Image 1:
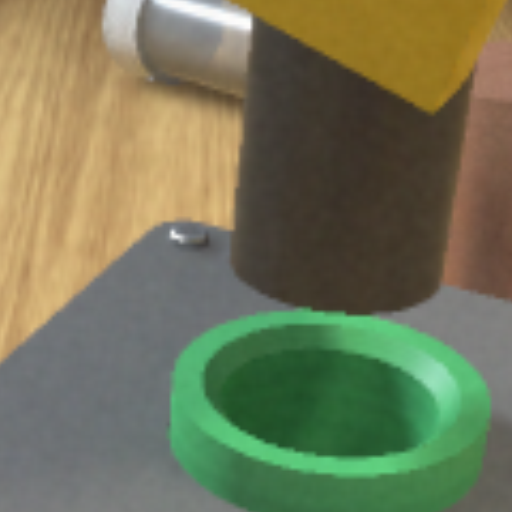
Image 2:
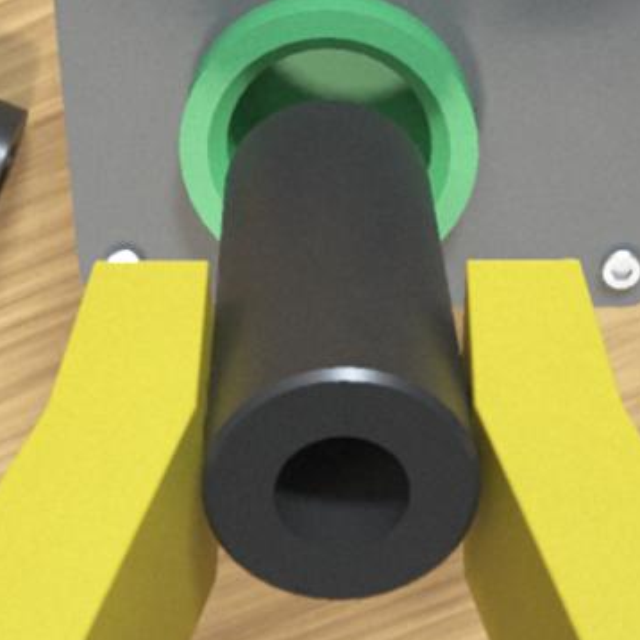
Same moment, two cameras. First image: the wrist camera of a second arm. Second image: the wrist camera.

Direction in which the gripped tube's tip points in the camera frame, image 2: [-0.06, -0.50, 0.86]
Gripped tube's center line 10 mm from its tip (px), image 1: [347, 171]
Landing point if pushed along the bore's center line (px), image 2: [330, 145]
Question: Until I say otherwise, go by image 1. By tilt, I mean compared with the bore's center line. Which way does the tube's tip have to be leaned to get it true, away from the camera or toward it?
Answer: Away
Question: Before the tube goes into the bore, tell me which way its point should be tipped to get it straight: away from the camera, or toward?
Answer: Away
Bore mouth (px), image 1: [331, 387]
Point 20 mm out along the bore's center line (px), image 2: [325, 233]
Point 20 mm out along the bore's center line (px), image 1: [351, 209]
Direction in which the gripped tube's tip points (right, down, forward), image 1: [-0.07, 0.86, 0.50]
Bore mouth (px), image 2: [329, 154]
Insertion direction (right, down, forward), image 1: [-0.05, 0.84, 0.53]
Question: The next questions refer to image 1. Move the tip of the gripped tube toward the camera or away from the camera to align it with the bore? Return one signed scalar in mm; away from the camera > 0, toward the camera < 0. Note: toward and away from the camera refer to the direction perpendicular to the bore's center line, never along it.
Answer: -0.4
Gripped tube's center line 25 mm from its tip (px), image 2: [333, 313]
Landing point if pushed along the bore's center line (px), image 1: [322, 384]
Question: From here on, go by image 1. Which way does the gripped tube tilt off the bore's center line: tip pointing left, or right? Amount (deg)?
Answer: 1° left
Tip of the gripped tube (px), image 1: [335, 266]
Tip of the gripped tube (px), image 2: [327, 197]
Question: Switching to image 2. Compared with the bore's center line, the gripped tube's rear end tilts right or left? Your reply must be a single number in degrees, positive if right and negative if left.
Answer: 2
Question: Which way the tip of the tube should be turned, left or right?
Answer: It should be turned to the right.
